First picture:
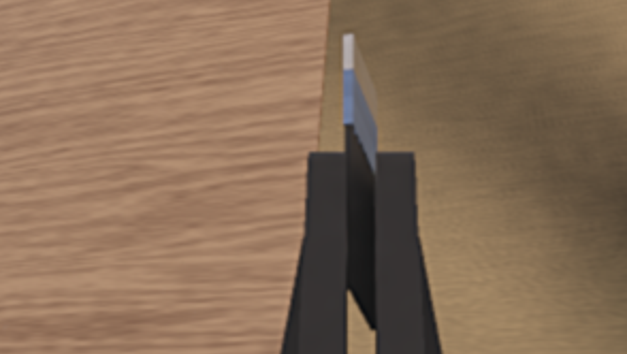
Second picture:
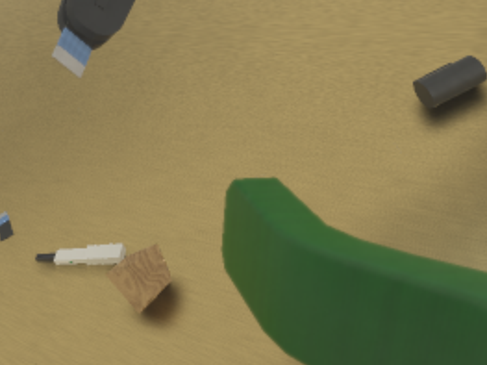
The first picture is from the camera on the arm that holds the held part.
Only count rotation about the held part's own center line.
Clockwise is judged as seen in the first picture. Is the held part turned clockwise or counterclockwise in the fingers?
counterclockwise
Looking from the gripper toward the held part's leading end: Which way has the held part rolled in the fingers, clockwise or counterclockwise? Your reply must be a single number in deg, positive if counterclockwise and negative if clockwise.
14
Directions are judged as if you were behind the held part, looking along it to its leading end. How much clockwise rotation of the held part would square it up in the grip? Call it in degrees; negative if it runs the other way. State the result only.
14
